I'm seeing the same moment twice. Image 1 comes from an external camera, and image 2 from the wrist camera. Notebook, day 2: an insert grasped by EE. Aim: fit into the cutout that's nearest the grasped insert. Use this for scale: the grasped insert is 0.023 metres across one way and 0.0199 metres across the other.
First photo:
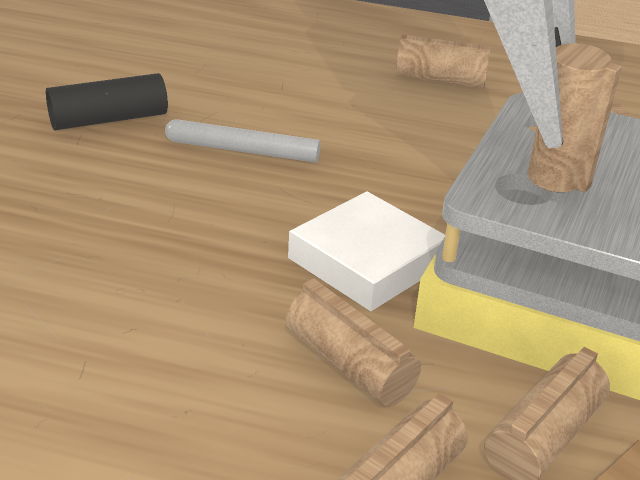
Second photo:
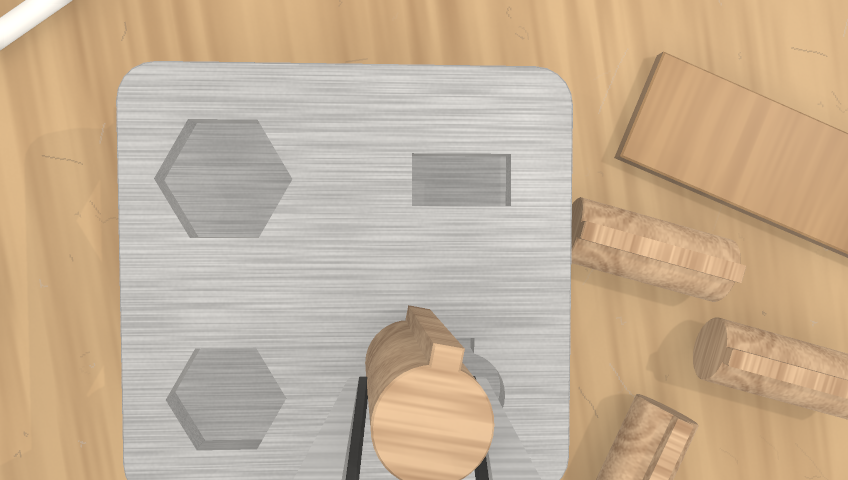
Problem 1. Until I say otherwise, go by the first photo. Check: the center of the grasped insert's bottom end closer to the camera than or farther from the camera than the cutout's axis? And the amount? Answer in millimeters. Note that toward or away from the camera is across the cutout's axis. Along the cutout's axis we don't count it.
11 mm farther
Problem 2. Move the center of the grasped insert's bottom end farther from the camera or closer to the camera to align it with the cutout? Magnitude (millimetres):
11 mm closer
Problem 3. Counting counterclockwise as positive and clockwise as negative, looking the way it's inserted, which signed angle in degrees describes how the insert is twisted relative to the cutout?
-11°
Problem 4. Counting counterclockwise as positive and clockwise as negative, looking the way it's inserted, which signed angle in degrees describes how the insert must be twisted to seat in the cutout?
11°
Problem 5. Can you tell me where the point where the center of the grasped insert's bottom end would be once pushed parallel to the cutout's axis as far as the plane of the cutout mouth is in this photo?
(554, 178)
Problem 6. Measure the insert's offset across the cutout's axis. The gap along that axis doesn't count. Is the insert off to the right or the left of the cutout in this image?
The right
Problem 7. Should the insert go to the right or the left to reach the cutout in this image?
The left
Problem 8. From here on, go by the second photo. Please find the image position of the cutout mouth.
(460, 395)
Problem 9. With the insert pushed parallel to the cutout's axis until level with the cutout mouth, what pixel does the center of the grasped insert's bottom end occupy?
(408, 361)
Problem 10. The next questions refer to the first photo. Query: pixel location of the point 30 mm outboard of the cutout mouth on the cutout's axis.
(539, 114)
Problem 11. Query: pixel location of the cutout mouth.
(523, 188)
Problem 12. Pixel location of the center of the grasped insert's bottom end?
(554, 177)
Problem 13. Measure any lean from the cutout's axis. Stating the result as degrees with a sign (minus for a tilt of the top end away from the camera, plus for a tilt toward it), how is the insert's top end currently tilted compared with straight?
+3°
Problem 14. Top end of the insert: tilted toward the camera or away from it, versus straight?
Toward
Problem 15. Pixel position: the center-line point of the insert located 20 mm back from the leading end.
(565, 130)
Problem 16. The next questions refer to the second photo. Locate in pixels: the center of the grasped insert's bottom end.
(408, 362)
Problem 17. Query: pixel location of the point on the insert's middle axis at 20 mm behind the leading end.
(416, 383)
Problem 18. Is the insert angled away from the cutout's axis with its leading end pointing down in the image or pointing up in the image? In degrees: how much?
1° down
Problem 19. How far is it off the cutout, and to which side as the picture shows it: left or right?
12 mm to the left
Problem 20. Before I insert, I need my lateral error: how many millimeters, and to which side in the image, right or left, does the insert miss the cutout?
12 mm, left
